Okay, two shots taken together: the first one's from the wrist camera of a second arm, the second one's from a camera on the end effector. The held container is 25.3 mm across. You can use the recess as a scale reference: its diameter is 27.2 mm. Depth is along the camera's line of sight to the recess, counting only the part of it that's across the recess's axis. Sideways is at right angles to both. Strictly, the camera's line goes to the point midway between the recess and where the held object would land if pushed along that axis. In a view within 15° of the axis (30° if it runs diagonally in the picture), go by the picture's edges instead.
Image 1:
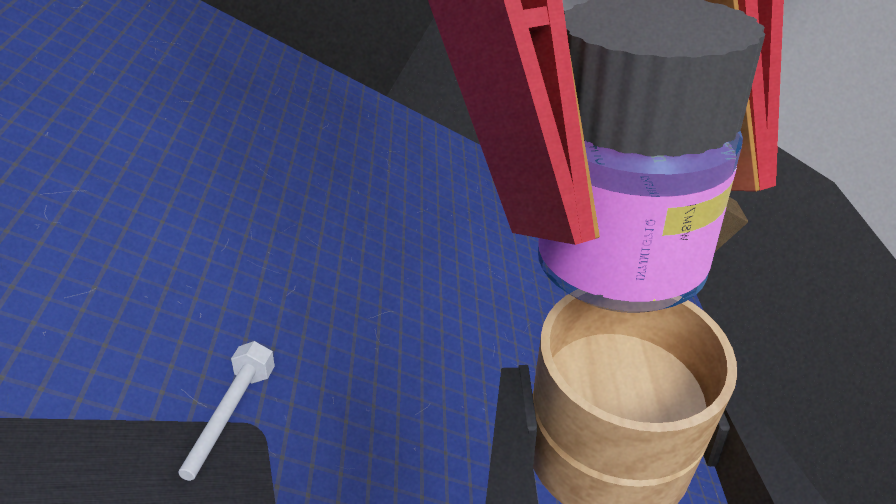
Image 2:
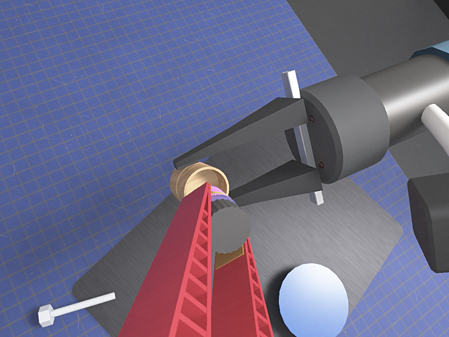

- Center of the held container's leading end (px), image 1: (619, 267)
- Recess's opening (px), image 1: (636, 348)
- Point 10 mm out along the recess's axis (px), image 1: (649, 304)
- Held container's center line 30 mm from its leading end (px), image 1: (649, 81)
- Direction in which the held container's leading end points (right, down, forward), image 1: [0.02, 0.81, 0.59]
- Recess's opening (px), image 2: (207, 191)
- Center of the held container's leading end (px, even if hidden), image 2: (204, 205)
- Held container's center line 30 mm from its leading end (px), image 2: (222, 224)
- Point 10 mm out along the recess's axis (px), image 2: (214, 194)
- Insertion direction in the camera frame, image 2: [-0.44, -0.16, 0.88]
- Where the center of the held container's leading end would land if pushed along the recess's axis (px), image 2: (198, 200)
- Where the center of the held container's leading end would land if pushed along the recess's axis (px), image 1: (608, 313)
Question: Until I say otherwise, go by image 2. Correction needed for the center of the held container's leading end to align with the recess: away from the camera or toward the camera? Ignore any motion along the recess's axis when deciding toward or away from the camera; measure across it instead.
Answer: Away
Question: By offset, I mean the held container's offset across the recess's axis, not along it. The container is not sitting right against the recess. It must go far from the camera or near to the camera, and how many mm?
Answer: Far from the camera, by 2 mm.
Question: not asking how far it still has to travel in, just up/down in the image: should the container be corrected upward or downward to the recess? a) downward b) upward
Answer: b
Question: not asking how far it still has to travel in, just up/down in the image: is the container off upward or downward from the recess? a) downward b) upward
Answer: a
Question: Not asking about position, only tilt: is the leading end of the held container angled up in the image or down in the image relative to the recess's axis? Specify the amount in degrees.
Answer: Up, 5.8°
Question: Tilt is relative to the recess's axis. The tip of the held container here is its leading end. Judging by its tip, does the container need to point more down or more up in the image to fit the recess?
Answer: down
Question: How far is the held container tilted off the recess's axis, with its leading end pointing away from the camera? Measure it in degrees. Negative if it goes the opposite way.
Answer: 2.9
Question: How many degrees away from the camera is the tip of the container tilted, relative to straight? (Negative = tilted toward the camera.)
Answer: 2.9°
